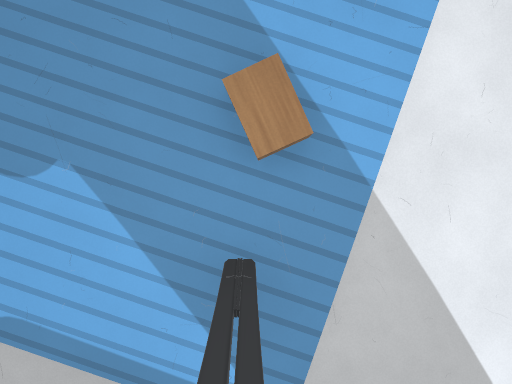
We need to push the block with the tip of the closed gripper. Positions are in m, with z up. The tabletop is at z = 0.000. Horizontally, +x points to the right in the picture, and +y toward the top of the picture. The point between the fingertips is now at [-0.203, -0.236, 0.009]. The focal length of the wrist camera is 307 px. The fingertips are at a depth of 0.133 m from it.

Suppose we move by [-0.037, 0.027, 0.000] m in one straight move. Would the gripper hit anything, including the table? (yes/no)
no

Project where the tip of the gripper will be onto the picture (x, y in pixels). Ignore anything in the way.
[154, 199]
